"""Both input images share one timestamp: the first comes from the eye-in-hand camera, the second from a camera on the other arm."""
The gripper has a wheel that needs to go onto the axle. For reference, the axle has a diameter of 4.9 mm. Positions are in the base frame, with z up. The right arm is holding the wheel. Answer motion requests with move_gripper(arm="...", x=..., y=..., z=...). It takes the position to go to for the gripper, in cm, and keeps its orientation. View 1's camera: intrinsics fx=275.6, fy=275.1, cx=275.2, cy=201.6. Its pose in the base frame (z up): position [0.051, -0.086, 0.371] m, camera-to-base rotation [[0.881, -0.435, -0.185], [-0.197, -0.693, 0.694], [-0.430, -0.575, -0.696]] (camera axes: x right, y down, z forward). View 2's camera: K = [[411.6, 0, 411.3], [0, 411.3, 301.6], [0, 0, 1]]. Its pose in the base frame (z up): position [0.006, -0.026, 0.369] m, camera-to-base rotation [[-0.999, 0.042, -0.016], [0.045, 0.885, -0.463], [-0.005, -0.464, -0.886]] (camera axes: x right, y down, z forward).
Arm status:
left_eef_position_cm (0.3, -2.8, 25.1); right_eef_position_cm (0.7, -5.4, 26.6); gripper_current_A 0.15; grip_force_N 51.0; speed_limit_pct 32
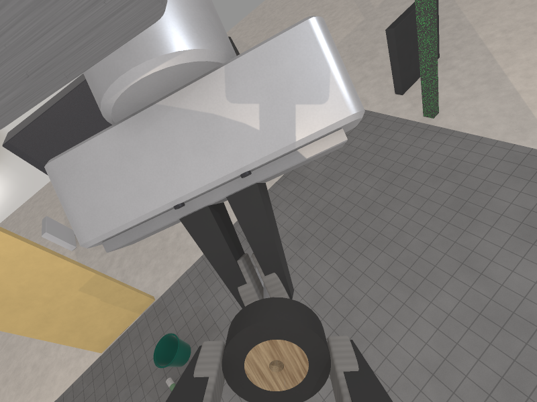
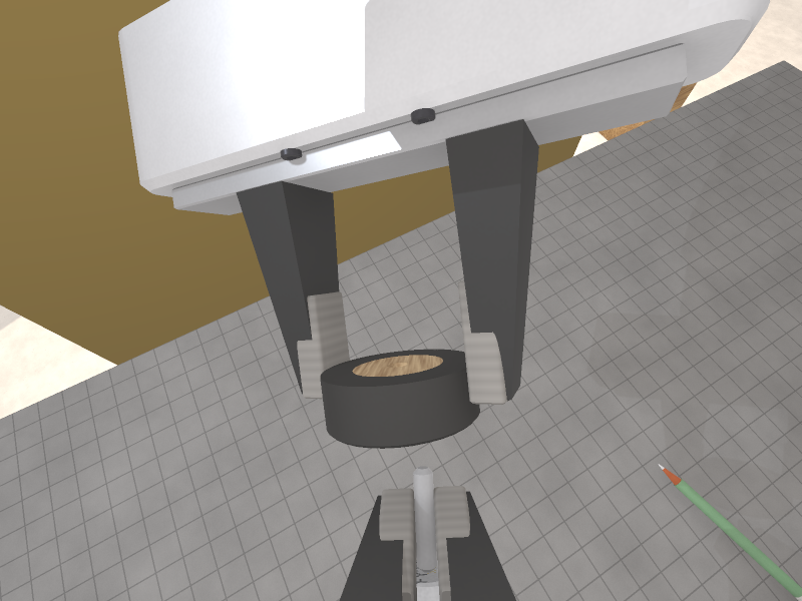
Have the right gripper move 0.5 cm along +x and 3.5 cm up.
move_gripper(arm="right", x=1.2, y=-5.4, z=30.1)
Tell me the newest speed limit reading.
32%
